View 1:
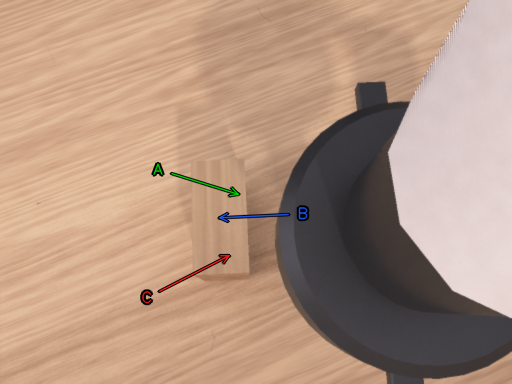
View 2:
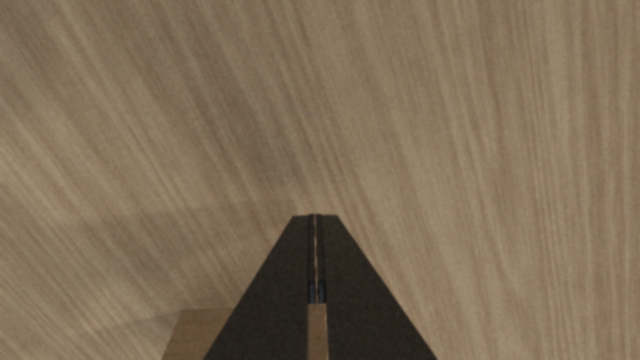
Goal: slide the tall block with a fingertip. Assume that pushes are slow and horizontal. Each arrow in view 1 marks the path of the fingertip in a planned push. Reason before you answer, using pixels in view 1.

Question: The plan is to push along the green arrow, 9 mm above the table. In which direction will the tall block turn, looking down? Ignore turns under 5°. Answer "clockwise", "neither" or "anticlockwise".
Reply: Center of mass: (223, 225)
Path: (171, 173) to (238, 194)
Looking along the push, its line passes 24 mm left of the center of mass.
Pushing on the left turns it clockwise.
Answer: clockwise
